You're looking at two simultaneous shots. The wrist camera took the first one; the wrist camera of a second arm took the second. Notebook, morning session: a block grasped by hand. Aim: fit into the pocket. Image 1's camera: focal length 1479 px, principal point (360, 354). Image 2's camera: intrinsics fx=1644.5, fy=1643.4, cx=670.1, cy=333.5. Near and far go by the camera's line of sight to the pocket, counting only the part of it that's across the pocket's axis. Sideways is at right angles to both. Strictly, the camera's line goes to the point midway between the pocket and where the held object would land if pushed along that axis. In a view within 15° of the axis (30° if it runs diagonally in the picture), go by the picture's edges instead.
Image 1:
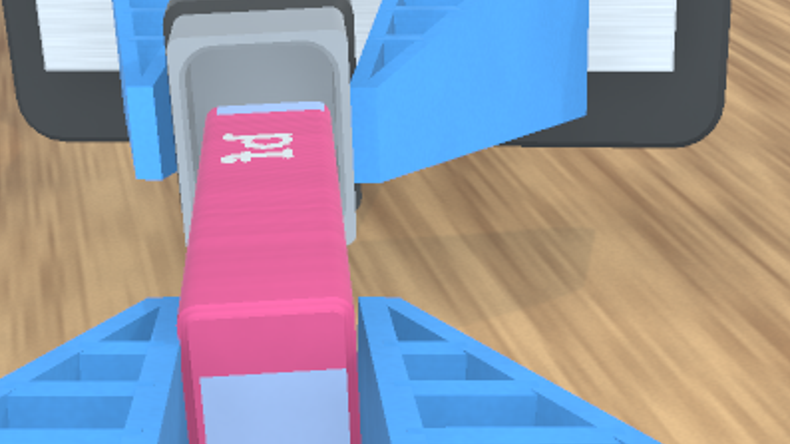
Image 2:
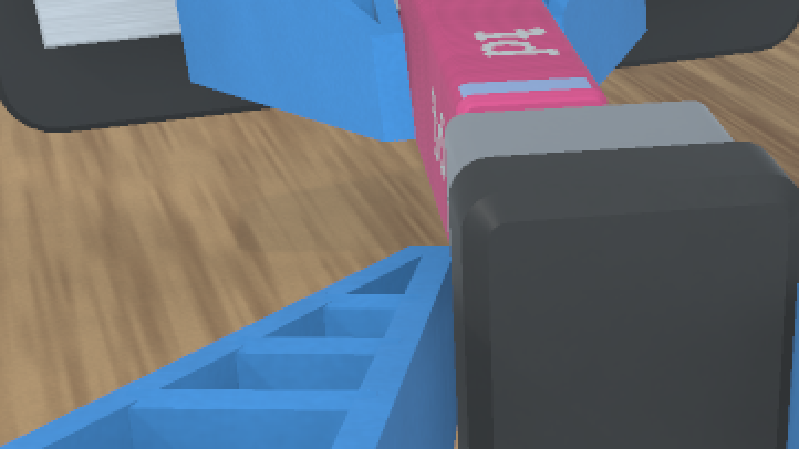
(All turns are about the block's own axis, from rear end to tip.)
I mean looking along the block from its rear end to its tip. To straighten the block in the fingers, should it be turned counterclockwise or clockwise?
Clockwise
